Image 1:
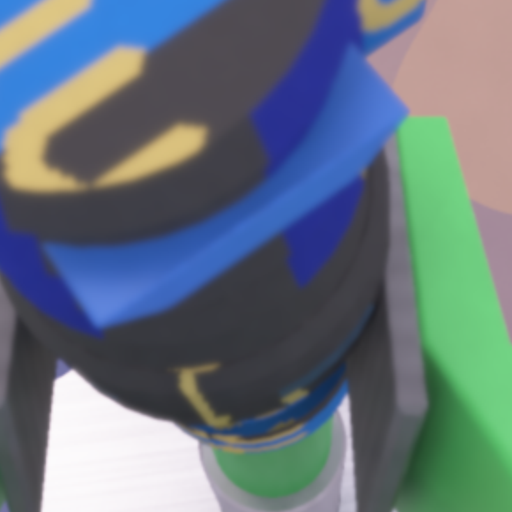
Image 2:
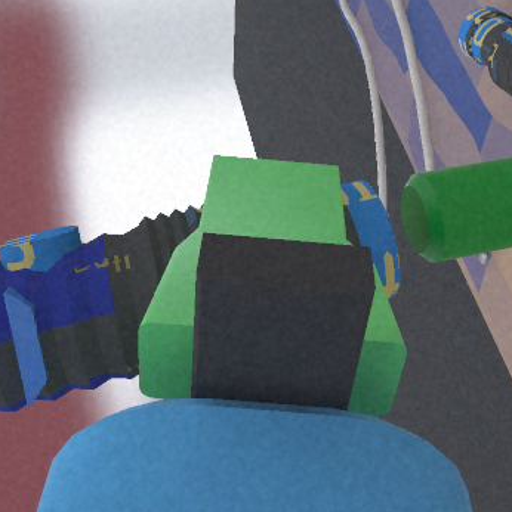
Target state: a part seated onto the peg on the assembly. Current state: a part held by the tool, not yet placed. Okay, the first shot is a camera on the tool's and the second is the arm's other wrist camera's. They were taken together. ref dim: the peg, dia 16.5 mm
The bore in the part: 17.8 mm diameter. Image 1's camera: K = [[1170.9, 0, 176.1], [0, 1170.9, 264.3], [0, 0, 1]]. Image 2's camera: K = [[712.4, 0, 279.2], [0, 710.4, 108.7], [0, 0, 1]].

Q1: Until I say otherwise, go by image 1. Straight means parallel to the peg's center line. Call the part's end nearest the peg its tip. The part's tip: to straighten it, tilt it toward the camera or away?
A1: Toward, by 2°.

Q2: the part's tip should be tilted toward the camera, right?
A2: yes

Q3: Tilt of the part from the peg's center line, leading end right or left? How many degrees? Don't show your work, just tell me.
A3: Right, 4 deg

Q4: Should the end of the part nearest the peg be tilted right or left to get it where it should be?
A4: left

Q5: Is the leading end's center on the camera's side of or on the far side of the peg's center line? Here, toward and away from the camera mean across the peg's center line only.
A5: Camera's side

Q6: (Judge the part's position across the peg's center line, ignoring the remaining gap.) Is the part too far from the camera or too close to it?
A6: Too close to the camera, by 2.2 mm.

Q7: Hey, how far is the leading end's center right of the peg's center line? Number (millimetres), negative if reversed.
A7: -0.9
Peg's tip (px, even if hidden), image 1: (258,345)
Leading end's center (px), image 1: (248,343)
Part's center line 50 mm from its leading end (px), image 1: (150,118)
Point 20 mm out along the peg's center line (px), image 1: (248,279)
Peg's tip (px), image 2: (414,219)
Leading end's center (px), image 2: (375,237)
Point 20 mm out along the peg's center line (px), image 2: (308,238)
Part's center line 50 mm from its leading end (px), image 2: (91,311)
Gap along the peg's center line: 8.2 mm
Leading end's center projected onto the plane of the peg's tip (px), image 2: (418,229)
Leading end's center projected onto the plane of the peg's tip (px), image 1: (252,366)
